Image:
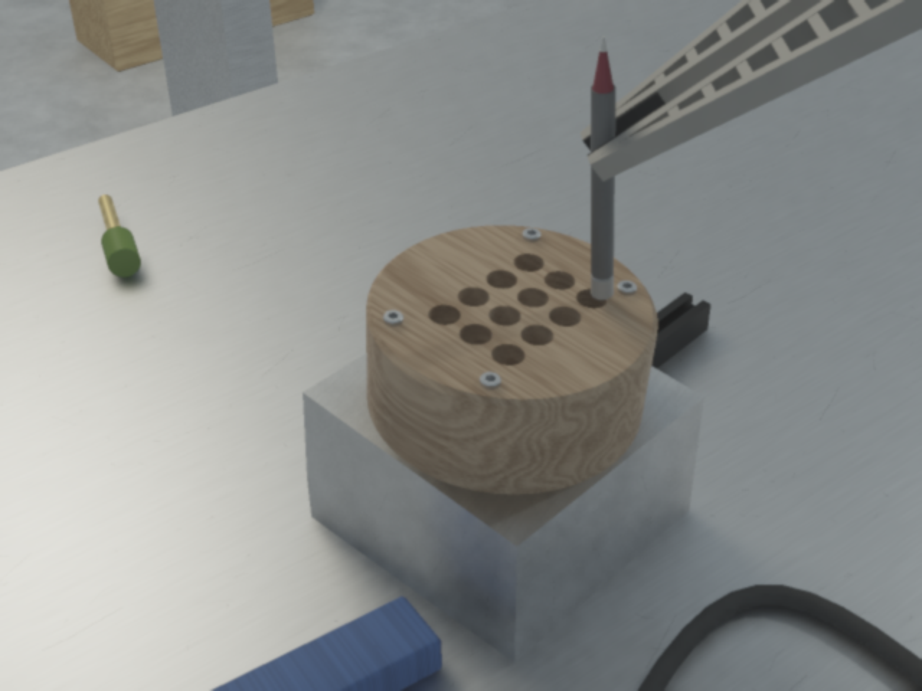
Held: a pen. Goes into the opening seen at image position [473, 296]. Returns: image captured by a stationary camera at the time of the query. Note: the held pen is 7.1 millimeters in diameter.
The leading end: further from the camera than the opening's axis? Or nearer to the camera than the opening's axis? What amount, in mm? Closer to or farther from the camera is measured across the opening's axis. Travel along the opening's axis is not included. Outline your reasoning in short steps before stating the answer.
Leading end at (602, 295), opening at (473, 296)
Gap along the axis ≈ 1.5 mm
Pushed straight in, it lands at (601, 299)
Its miss has a component of 10.1 px further from the camera
Scale that way ≈ 1.91 px/mm
Offset = 10.1 / 1.91 = 5.3 mm
Final answer: Further, 5.3 mm
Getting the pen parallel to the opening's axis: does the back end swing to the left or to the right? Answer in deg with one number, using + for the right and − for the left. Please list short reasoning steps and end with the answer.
Leading end at (602, 295)
50 mm back along its center line: (602, 160)
If it were straight, that would be at (621, 159)
The difference has a component of 18.3 px to the left
At about 3.44 px/mm, that's 18.3 / 3.44 = 5.3 mm
Its back end leans asin(5.3 / 50) = 6° that way, so its leading end points to the right
Final answer: 6
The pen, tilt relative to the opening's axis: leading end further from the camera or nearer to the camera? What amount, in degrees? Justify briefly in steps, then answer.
If it were straight, the pen would be seen about 53° from end-on
It's seen about 52° from end-on
Its back end leans 53 - 52 = 1° nearer to the camera, so its leading end points further from the camera
Final answer: Further, 1°
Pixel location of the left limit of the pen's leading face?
(594, 295)
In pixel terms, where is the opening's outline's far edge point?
(475, 287)
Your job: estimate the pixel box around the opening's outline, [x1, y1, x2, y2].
[457, 287, 489, 306]
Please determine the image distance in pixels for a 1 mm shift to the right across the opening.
3.2
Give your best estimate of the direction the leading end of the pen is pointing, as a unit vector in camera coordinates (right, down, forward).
[0.07, 0.75, 0.65]
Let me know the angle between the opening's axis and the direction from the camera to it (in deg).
53°
